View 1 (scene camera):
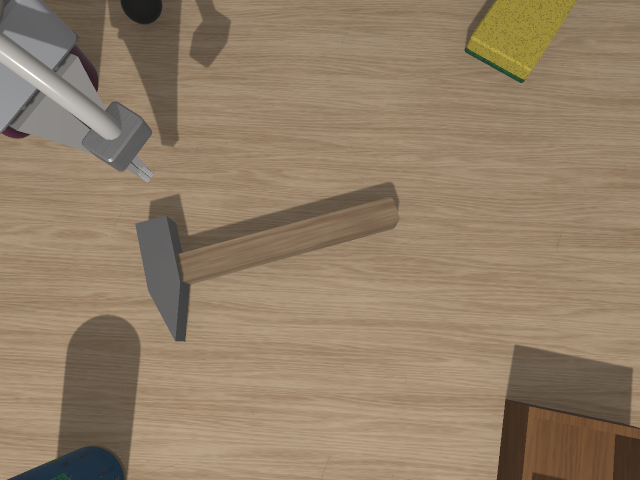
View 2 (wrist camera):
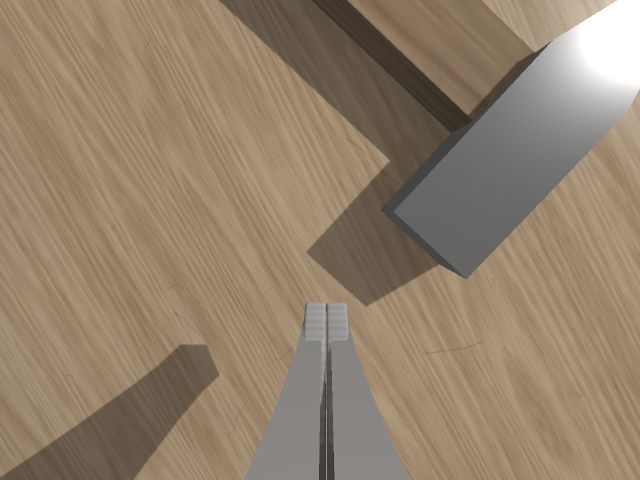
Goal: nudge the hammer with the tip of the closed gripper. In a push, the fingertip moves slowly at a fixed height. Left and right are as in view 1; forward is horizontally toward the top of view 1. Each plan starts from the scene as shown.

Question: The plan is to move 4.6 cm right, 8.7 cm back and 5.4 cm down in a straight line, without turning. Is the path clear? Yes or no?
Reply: No

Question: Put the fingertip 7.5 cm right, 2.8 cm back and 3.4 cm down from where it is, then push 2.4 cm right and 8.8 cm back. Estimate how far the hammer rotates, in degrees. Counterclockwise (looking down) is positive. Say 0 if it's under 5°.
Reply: -43

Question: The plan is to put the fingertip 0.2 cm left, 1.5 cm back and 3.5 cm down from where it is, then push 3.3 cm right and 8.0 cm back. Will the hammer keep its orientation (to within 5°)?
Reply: Yes.

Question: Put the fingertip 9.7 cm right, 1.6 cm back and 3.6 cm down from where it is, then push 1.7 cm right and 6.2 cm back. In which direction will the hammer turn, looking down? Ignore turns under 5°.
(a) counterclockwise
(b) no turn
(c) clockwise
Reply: c

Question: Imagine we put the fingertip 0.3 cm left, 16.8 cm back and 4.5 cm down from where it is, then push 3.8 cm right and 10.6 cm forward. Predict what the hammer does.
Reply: It slides, and turns counterclockwise by about 20° (seen from above).

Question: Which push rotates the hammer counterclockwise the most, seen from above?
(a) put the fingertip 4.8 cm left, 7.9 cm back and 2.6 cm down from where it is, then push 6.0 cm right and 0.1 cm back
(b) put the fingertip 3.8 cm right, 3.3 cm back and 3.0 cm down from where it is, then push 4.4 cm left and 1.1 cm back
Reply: (b)

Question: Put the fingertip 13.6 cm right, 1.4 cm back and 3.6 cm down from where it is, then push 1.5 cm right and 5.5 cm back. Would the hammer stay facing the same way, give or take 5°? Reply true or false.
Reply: false

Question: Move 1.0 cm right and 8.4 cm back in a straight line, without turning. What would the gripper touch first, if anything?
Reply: Nothing

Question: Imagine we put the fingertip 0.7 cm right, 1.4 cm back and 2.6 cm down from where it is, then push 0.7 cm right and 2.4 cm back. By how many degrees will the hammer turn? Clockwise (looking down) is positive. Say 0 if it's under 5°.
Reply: 0

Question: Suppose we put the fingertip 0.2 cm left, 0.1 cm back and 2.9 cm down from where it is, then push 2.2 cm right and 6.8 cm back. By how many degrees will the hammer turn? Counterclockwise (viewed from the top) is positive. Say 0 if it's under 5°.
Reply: 0

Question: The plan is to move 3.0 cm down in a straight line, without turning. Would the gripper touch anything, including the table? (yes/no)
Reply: no

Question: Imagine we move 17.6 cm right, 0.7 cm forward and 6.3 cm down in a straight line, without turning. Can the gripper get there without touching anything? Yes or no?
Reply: No
